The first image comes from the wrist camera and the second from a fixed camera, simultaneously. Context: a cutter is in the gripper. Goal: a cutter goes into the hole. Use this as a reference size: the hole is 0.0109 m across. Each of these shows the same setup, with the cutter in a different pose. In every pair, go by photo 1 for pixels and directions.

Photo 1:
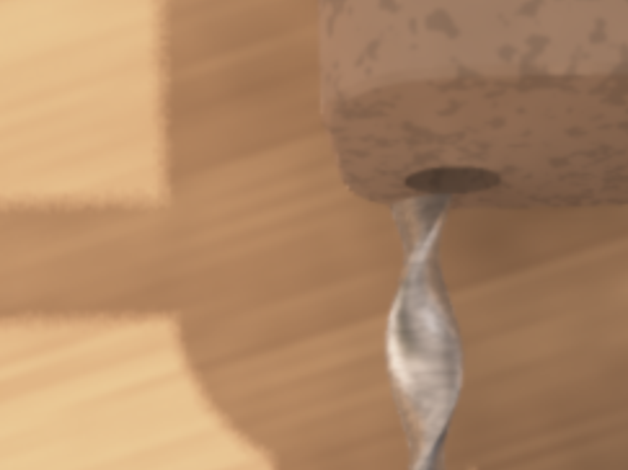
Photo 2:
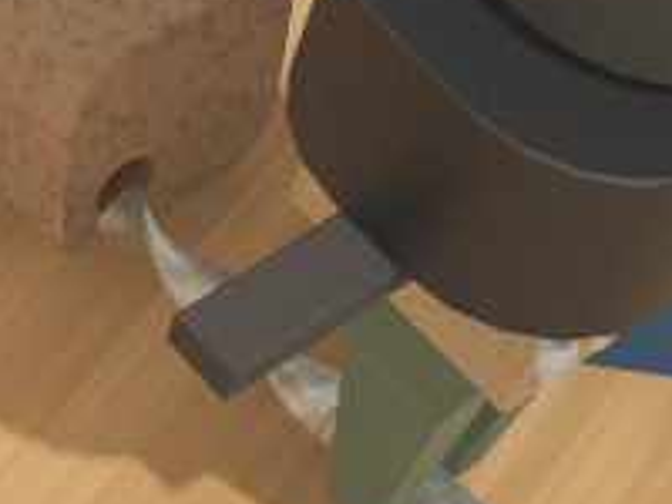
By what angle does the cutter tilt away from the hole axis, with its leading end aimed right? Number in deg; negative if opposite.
0
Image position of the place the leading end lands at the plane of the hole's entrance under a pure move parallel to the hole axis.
(420, 182)

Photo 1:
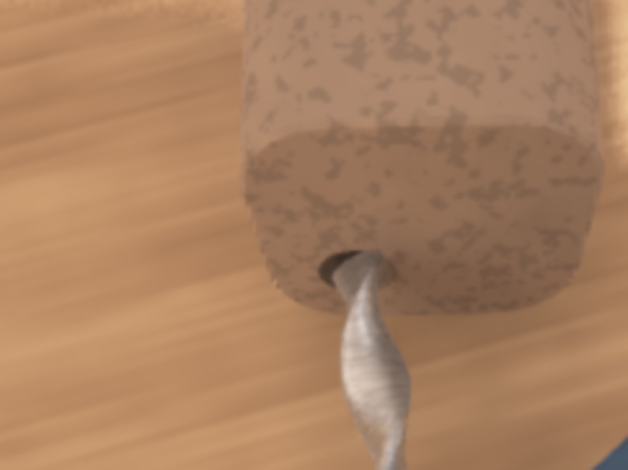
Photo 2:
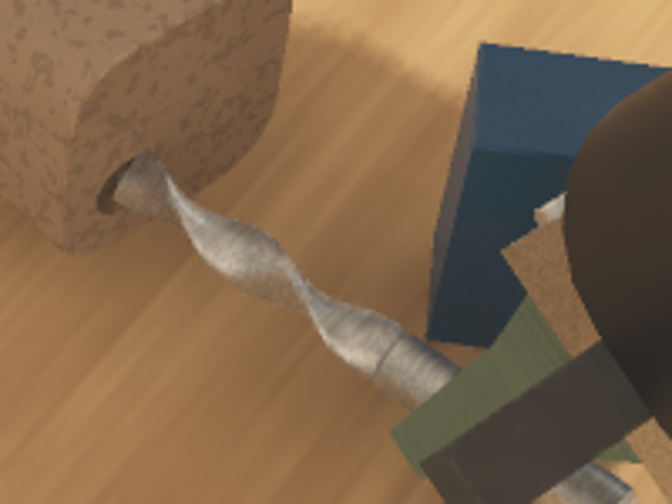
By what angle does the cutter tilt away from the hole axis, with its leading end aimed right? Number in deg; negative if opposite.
-9
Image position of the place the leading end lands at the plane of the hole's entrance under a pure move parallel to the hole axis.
(356, 260)

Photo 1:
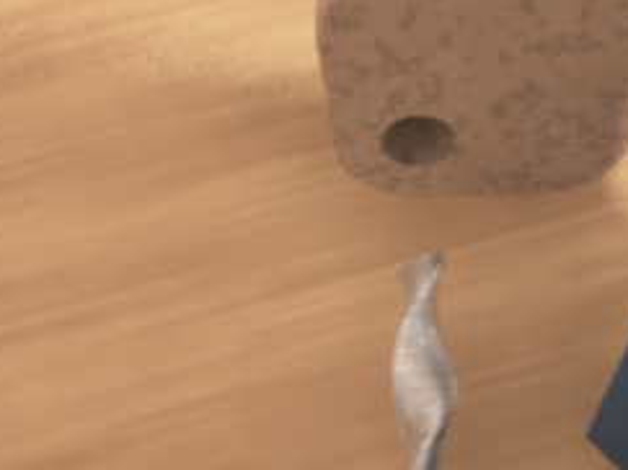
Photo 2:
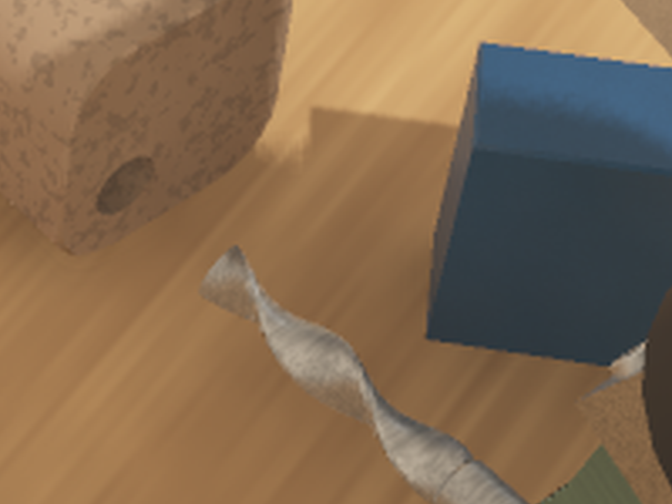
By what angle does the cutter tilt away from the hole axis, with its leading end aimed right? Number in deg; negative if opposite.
0
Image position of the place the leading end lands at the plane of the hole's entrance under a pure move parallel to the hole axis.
(419, 142)

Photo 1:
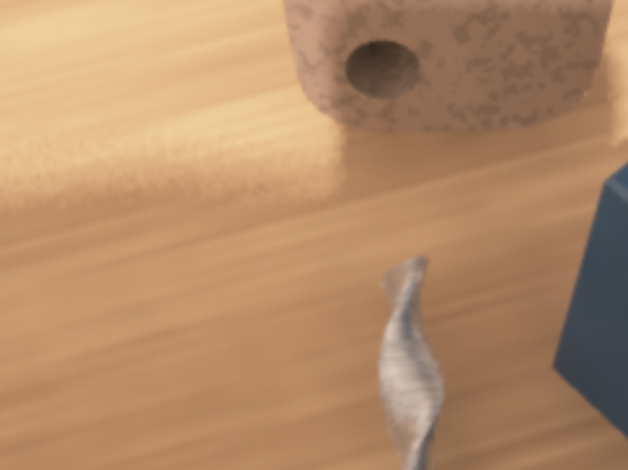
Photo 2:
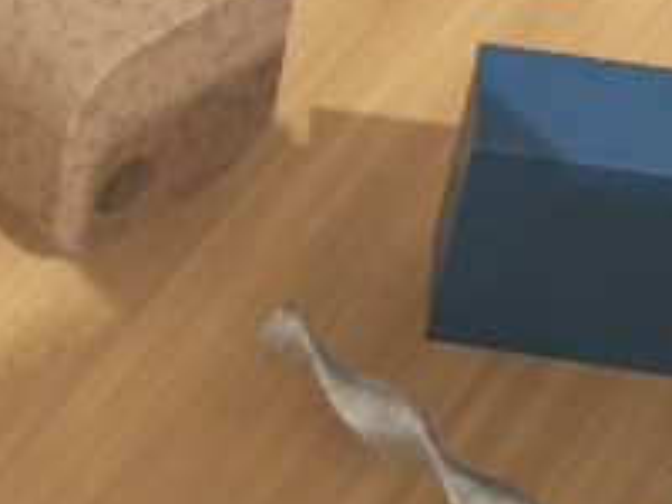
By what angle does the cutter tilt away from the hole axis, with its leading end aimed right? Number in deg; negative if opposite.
-2
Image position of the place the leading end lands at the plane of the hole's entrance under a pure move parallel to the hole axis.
(401, 96)
